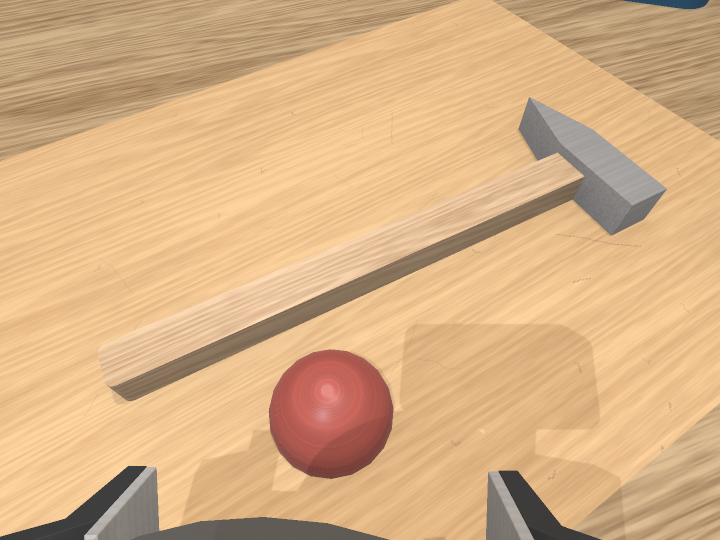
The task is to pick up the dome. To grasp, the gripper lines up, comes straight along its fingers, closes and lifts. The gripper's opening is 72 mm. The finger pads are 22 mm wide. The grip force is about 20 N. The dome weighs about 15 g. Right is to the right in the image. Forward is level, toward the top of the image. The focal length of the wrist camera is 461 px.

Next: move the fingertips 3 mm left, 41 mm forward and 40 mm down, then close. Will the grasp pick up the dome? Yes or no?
No

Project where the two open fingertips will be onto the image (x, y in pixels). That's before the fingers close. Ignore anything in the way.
(224, 391) and (434, 393)
